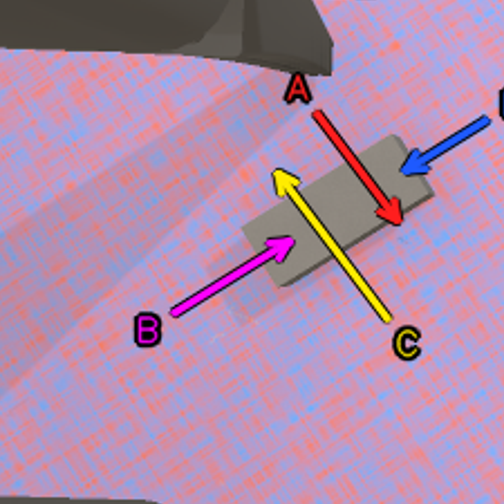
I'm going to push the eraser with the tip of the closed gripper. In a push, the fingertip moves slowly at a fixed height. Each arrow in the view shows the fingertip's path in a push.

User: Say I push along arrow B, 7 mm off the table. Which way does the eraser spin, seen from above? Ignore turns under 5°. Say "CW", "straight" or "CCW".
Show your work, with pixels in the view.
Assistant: The push goes from (174, 312) to (289, 241).
In the view, it goes mostly right.
The center of mass is at (339, 210).
The push's line passes through the center of mass.
Pushing right, through the center of mass, slides it with almost no turn.
Answer: straight
